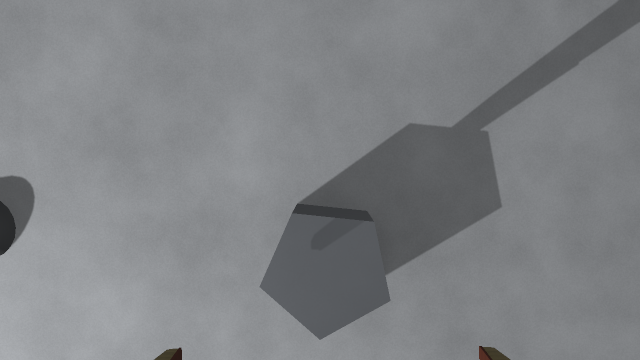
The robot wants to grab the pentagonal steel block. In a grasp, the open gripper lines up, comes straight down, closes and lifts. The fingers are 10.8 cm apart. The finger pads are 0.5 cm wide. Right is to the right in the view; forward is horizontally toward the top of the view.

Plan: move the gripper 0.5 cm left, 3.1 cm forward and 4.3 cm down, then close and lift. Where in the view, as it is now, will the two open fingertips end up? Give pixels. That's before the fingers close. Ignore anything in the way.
[202, 243] and [434, 240]

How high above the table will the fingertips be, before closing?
1.5 cm

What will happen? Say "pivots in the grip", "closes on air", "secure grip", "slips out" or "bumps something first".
secure grip

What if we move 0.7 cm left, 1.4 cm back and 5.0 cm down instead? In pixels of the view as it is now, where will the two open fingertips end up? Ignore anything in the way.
[203, 329] and [424, 328]

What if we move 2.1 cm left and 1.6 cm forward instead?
[123, 311] and [421, 309]

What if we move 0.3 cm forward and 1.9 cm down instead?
[198, 323] and [461, 321]

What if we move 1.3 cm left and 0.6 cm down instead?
[153, 345] and [436, 343]

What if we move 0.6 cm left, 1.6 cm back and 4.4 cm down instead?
[202, 340] and [429, 338]
